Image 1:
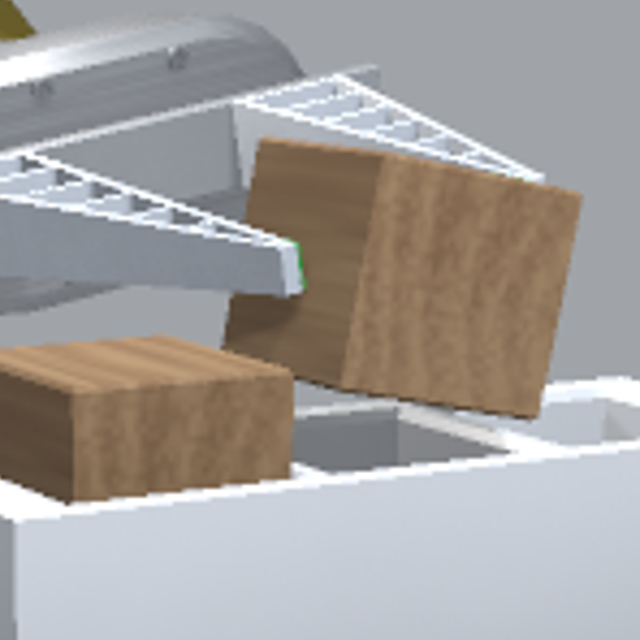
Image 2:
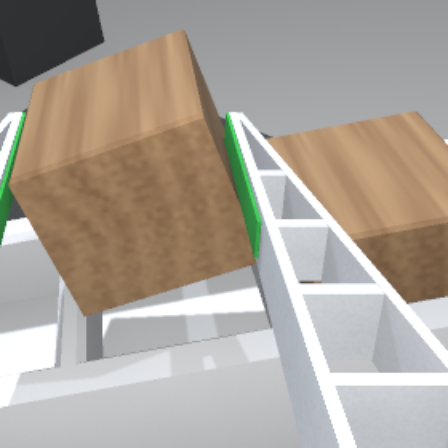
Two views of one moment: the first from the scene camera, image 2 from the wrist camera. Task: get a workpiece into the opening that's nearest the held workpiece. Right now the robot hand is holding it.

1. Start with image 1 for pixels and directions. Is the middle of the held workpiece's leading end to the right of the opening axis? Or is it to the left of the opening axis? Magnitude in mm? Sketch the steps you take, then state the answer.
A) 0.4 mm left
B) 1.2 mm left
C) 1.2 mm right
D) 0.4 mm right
Bottom at [376, 390], opening at [368, 438]
Gap along the axis ≈ 9.9 mm
Pushed straight in, it lands at [374, 442]
Its miss has a component of 6.1 px to the right
Scale that way ≈ 5.18 px/mm
Offset = 6.1 / 5.18 = 1.2 mm
=> C

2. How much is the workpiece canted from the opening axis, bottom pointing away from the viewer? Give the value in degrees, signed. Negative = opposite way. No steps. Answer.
-7

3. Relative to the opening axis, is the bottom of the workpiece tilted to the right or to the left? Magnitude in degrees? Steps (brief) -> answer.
Bottom at [376, 390]
30 mm back along its center line: [405, 233]
If it were straight, that would be at [380, 232]
The difference has a component of 25.2 px to the right
At about 5.3 px/mm, that's 25.2 / 5.3 = 4.8 mm
Its rear end leans asin(4.8 / 30) = 9° that way, so its bottom points to the left
=> left, 9 deg

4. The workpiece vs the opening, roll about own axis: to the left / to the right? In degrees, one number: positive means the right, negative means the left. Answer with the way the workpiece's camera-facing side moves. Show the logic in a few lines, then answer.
Across its bottom, its midline runs from [280, 376] to [467, 404]
Matched to the opening, that would run from [283, 377] to [464, 403]
So it's rolled about 3° to the left
=> -3

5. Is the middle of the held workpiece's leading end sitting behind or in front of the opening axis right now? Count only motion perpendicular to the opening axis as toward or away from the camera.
in front

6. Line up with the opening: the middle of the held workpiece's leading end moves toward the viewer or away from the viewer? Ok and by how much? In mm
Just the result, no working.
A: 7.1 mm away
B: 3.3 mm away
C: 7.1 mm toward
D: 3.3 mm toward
B
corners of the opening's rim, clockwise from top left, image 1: [202, 429], [398, 409], [539, 448], [335, 471]
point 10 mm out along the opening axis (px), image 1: [370, 387]
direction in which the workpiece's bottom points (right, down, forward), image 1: [-0.18, 0.97, 0.19]
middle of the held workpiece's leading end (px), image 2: [167, 227]
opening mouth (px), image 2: [171, 265]
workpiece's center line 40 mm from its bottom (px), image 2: [109, 107]
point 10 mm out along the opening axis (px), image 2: [165, 236]
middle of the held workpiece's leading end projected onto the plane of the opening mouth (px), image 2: [173, 256]

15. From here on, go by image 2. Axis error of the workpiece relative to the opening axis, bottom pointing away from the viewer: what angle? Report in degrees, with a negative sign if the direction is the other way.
0
